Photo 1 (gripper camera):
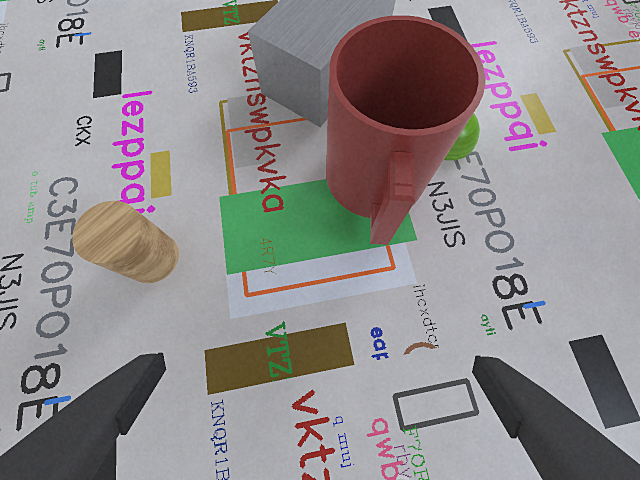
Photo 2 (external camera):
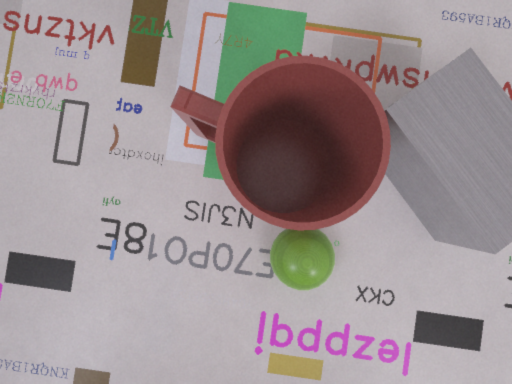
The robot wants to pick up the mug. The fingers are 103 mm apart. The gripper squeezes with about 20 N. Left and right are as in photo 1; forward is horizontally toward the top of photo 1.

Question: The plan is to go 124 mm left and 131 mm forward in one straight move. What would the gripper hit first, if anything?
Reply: Nothing
